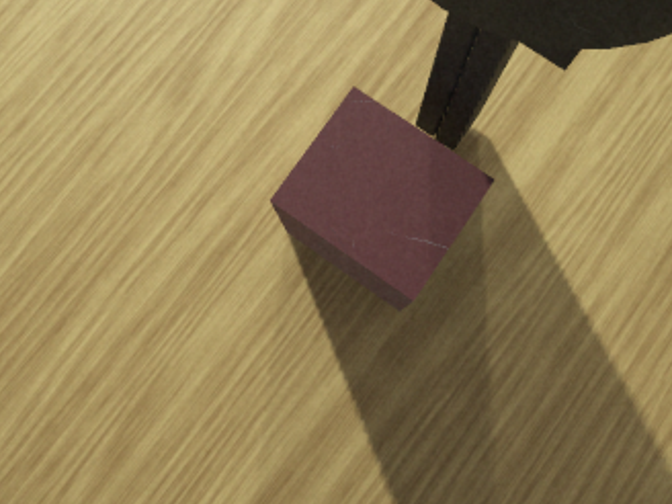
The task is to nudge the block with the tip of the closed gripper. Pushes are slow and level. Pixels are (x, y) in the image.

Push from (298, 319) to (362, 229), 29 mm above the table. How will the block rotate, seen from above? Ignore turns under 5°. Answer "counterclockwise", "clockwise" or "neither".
neither
